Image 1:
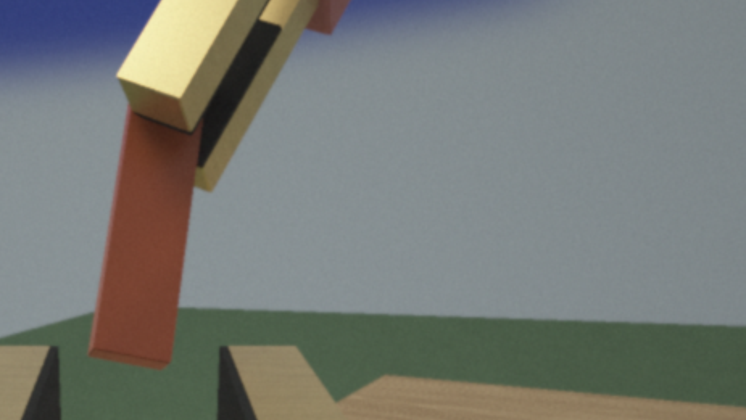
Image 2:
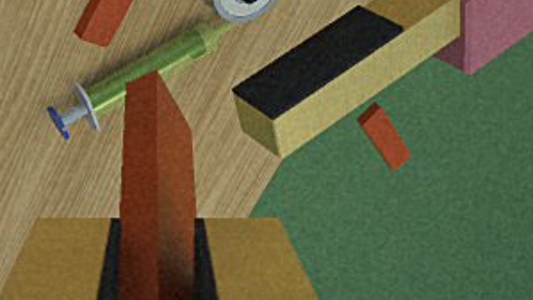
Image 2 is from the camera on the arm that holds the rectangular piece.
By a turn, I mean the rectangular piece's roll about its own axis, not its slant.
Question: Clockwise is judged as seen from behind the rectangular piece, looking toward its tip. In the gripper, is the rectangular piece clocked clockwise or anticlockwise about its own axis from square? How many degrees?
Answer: 27 deg anticlockwise
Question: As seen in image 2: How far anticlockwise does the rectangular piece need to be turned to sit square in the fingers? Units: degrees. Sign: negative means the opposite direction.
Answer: -27
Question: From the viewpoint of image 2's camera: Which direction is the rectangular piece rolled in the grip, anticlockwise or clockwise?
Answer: anticlockwise
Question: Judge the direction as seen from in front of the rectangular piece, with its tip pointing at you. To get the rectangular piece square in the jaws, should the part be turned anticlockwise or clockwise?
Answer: anticlockwise
